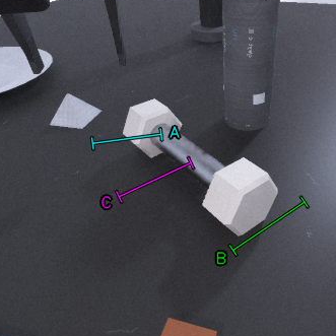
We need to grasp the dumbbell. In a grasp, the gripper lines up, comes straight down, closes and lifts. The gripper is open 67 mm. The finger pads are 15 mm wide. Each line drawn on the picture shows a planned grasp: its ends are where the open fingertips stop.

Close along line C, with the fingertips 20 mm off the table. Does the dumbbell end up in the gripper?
No.
